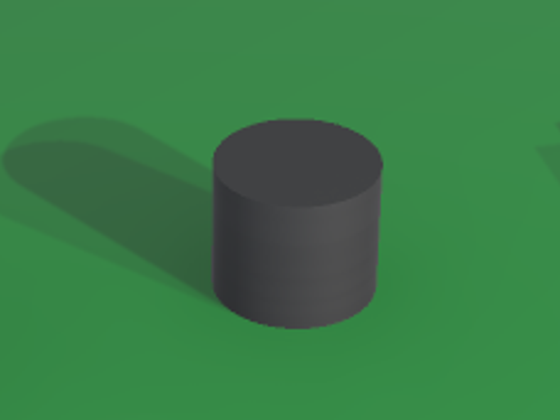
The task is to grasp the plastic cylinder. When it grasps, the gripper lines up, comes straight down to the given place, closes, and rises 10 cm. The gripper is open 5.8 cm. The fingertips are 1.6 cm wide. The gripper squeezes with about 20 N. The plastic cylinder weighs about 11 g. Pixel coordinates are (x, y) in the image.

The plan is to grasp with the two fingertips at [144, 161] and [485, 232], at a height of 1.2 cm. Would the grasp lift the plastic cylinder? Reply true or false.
true
